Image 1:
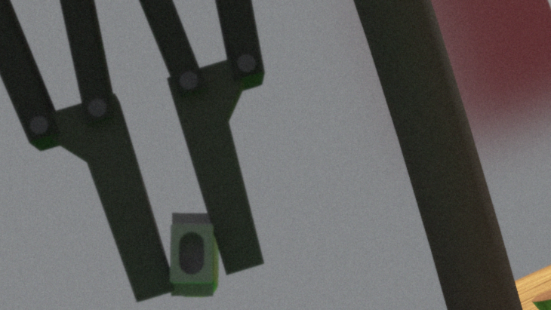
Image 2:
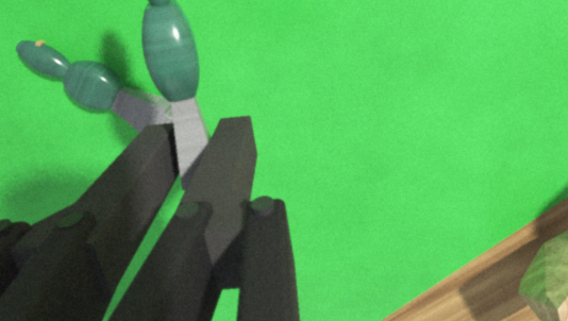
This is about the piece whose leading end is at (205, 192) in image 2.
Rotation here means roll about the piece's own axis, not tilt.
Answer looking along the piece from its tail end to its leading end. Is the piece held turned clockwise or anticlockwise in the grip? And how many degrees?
anticlockwise, 18°
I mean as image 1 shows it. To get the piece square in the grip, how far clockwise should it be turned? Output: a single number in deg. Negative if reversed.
-18
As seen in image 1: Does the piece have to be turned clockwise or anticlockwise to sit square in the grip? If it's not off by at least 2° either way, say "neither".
anticlockwise
